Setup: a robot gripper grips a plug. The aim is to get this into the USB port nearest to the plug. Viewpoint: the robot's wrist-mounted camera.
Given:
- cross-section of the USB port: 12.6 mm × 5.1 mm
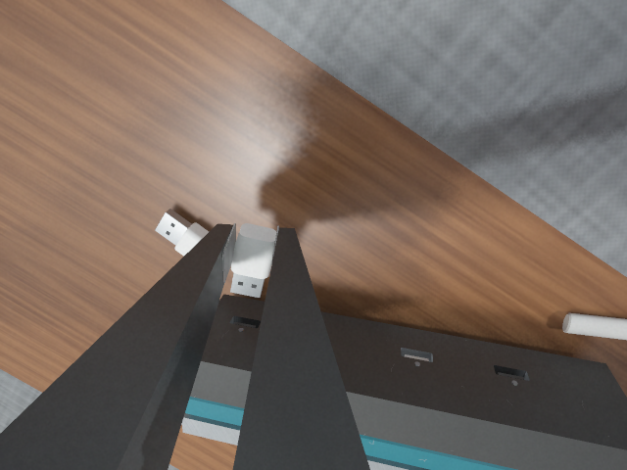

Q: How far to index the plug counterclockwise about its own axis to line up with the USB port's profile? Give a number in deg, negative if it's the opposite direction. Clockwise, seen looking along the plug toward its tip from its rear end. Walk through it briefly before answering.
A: Across its tip, its midline runs from (231, 288) to (260, 294)
Matched to the USB port, that would run from (231, 286) to (260, 296)
So it's rolled about 11° counterclockwise
So: -11

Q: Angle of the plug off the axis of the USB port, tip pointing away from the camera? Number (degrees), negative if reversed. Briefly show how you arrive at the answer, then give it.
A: Tip at (245, 291)
20 mm back along its center line: (254, 252)
If it were straight, that would be at (245, 248)
The difference has a component of 3.4 px toward the camera
At about 1.34 px/mm, that's 3.4 / 1.34 = 2.5 mm
Its rear end leans asin(2.5 / 20) = 7° that way, so its tip points away from the camera
So: 7

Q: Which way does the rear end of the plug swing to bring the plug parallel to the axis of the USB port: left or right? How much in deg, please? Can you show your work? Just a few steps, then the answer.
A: Tip at (245, 291)
20 mm back along its center line: (254, 252)
If it were straight, that would be at (245, 248)
The difference has a component of 8.7 px right
At about 2.7 px/mm, that's 8.7 / 2.7 = 3.2 mm
Its rear end leans asin(3.2 / 20) = 9° that way, so its tip points left
So: Left, 9°

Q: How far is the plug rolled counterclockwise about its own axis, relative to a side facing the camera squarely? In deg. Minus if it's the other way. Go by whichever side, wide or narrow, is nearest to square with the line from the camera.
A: -1

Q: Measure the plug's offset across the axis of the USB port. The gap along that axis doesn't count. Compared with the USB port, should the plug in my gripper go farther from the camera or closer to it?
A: It should go farther from the camera.

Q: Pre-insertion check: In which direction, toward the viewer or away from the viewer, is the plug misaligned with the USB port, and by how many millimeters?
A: Toward the viewer, 3.5 mm

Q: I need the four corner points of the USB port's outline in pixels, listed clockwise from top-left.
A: (233, 315), (261, 320), (257, 328), (229, 323)

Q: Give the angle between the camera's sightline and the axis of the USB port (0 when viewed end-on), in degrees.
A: 50°

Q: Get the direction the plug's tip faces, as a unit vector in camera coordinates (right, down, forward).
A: [-0.25, 0.81, 0.54]

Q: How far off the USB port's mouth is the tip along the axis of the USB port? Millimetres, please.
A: 18.4 mm

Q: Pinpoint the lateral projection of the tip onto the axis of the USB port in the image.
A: (244, 286)
